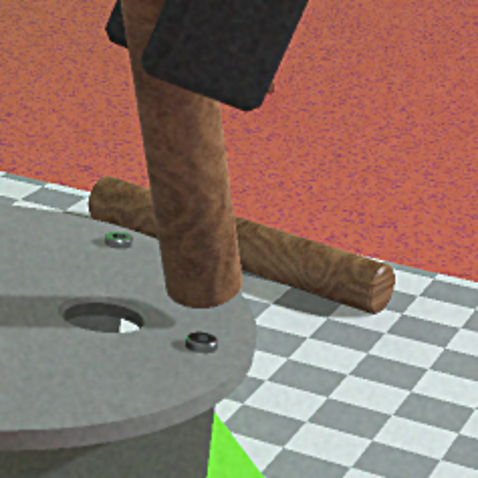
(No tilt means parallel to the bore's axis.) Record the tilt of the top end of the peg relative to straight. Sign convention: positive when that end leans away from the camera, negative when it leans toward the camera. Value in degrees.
-16°
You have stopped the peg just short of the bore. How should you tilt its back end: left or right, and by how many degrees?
Right, 12°
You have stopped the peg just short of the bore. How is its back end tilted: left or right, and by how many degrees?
Left, 12°
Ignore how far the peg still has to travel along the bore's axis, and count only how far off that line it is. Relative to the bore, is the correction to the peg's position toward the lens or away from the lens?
Toward the lens
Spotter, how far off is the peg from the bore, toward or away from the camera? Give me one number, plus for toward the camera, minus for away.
-4 mm
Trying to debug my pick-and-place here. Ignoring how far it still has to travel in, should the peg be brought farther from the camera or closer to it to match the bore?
Closer
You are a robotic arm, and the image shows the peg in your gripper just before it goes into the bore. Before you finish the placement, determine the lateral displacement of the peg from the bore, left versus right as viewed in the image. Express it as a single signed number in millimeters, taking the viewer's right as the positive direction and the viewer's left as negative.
+16 mm
